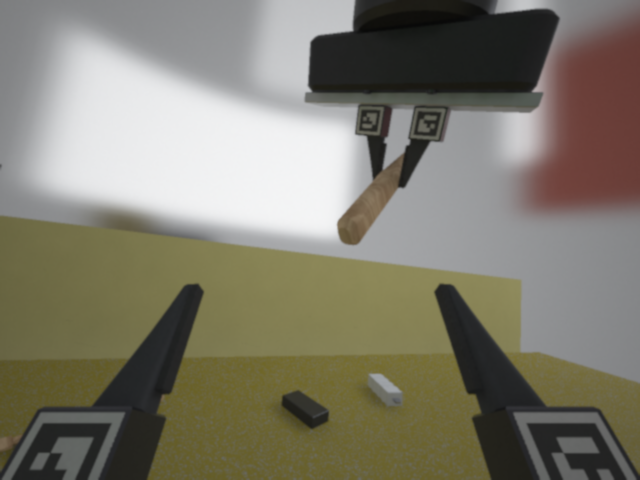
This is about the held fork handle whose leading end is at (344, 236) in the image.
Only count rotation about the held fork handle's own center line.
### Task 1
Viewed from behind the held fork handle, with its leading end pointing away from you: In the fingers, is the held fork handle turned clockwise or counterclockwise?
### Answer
clockwise
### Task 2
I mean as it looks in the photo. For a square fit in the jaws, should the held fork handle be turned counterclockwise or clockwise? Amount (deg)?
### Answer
17 degrees clockwise
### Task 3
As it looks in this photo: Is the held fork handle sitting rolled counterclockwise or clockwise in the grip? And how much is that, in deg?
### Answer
17 degrees counterclockwise
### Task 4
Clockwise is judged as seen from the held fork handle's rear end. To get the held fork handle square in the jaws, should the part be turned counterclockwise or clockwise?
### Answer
counterclockwise
